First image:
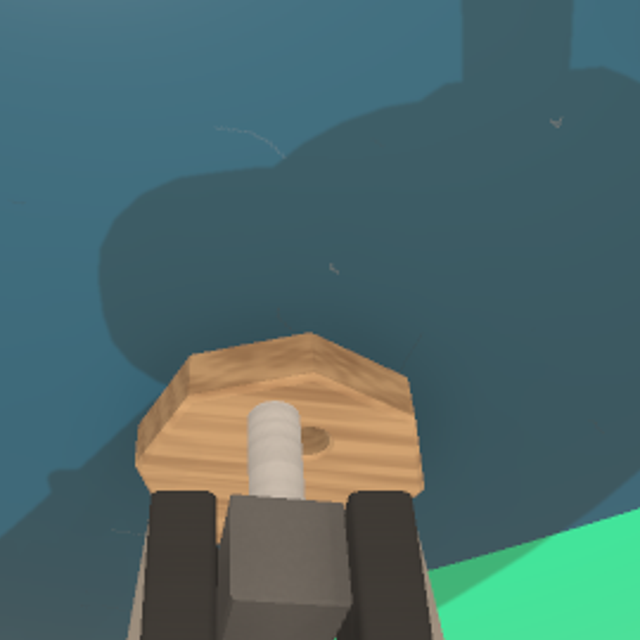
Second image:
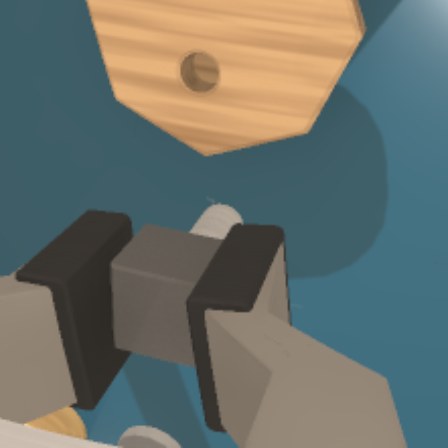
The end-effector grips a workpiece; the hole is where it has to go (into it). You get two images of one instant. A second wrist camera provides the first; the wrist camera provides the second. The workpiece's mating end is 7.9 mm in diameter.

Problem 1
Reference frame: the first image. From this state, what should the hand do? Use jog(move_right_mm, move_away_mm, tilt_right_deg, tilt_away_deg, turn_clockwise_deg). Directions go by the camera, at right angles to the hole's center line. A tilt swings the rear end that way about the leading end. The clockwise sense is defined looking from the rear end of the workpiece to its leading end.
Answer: jog(5.5, 25.9, 0, 0, 0)
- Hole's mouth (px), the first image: [308, 444]
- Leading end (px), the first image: [273, 418]
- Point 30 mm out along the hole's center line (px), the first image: [317, 582]
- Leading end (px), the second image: [222, 223]
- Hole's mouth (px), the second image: [198, 73]
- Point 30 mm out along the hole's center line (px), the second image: [143, 111]
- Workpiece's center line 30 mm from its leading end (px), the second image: [171, 301]
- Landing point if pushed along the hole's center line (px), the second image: [243, 192]
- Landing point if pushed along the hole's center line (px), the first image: [270, 345]
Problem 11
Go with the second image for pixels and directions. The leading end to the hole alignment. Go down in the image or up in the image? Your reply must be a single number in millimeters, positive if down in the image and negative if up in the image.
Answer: -25.2
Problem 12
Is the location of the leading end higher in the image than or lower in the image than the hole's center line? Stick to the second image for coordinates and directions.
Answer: Lower
